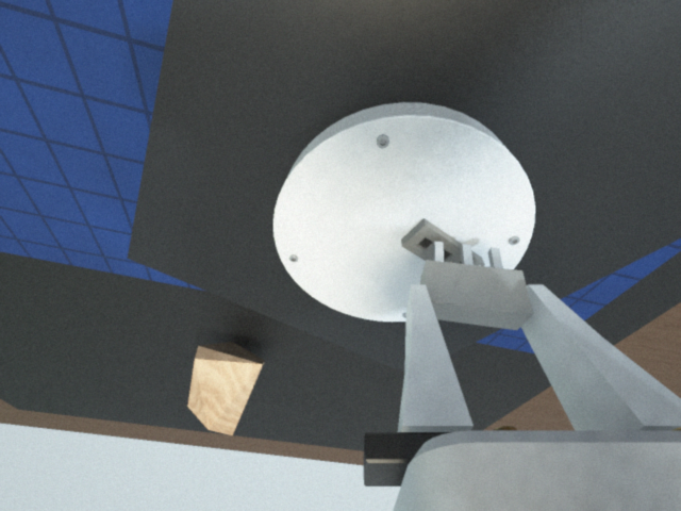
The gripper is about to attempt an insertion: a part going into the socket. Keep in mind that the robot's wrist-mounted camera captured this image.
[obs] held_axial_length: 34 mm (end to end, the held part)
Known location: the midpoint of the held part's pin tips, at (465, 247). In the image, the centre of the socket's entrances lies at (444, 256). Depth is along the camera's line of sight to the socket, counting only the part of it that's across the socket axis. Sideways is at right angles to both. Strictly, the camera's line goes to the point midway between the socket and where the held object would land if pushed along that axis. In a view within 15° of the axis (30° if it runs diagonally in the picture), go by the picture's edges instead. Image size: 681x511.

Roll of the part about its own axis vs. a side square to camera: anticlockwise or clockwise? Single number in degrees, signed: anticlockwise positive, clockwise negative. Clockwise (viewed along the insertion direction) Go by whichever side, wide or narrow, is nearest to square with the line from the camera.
-19
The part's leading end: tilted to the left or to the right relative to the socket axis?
Right
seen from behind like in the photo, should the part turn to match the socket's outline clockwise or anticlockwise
clockwise
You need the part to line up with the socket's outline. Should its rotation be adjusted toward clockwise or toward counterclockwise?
It should be adjusted toward clockwise.
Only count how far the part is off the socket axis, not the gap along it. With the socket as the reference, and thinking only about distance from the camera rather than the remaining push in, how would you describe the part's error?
Closer to the camera than the target
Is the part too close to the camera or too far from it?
Too close
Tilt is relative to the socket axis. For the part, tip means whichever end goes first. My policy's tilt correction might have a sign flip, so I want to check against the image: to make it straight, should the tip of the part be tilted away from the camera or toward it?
The tip should be tilted away from the camera.
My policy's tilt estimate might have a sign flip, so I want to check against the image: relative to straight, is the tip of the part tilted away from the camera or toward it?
The tip is tilted toward the camera.
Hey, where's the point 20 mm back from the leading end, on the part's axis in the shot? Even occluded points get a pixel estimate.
(469, 284)
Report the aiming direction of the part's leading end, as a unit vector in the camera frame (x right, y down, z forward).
[0.16, -0.77, 0.61]
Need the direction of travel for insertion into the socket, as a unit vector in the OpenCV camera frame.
[0.06, -0.68, 0.73]
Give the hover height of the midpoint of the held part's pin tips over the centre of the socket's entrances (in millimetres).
3.3
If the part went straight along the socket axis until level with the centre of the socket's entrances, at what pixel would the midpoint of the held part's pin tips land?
(463, 242)
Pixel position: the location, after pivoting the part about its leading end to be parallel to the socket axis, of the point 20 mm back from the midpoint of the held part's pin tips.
(477, 279)
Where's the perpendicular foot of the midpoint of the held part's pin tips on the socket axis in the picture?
(445, 260)
